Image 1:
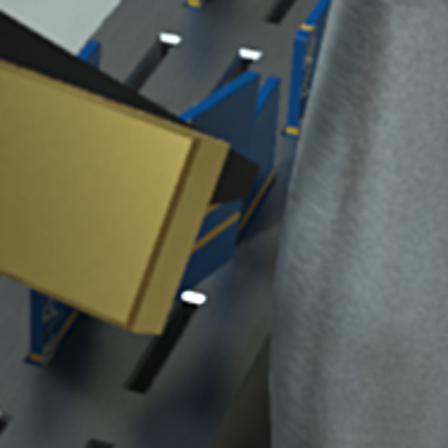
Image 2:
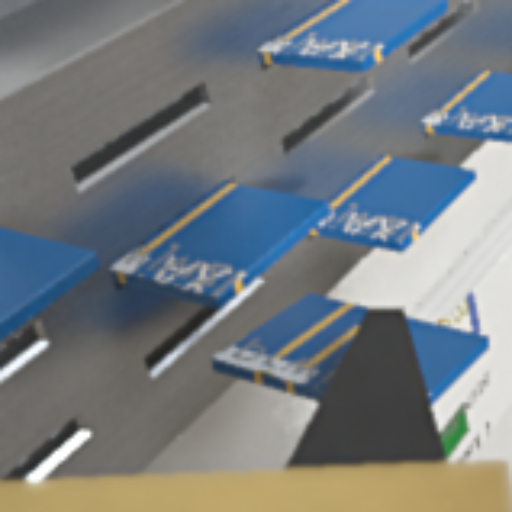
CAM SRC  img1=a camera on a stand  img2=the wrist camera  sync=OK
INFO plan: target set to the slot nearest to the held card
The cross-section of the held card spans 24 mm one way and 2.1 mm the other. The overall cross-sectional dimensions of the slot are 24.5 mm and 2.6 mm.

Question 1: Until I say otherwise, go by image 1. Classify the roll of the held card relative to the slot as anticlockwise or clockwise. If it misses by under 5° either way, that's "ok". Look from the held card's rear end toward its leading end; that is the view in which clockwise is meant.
clockwise
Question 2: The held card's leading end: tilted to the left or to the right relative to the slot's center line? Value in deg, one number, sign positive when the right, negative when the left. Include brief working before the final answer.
Leading end at (183, 289)
30 mm back along its center line: (208, 113)
If it were straight, that would be at (191, 117)
The difference has a component of 16.6 px to the right
At about 7.23 px/mm, that's 16.6 / 7.23 = 2.3 mm
Its rear end leans asin(2.3 / 30) = 4° that way, so its leading end points to the left
So: -4
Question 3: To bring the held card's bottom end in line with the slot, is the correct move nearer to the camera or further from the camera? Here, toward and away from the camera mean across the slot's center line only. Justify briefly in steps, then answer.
Image 1: leading end at (183, 289), slot at (164, 341)
Image 2: leading end at (263, 329), slot at (207, 317)
Let g be the gap along the axis, d the offset away from image 1's camera, and s the offset to the right in image 1
s ≈ 2.5 mm
In image 1 it looks 7.9 mm out along the axis: 0.79 g + 0.62 d = 7.9
In image 2 it looks -0.5 mm across the axis (down is positive): -0.91 d + 0.41 s = -0.5
Solving: g = 8.7 mm, d = 1.7 mm
So: nearer
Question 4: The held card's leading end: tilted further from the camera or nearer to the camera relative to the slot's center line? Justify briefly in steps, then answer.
Leading end at (183, 289)
30 mm back along its center line: (208, 113)
If it were straight, that would be at (191, 117)
The difference has a component of 5.4 px further from the camera
At about 3.75 px/mm, that's 5.4 / 3.75 = 1.4 mm
Its rear end leans asin(1.4 / 30) = 3° that way, so its leading end points nearer to the camera
So: nearer
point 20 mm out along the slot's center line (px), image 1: (169, 233)
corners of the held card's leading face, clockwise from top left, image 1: (132, 321), (220, 254), (232, 259), (144, 326)
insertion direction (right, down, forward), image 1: [0.03, 0.80, 0.60]
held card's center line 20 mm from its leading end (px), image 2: (377, 359)
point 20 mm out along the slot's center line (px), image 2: (309, 345)
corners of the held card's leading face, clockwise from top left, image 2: (210, 357), (308, 292), (309, 304), (211, 370)
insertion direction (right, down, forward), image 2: [-0.83, -0.14, 0.54]
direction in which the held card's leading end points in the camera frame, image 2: [-0.87, -0.15, 0.46]
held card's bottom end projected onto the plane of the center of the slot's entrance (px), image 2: (220, 317)
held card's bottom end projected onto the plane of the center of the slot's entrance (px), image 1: (181, 335)
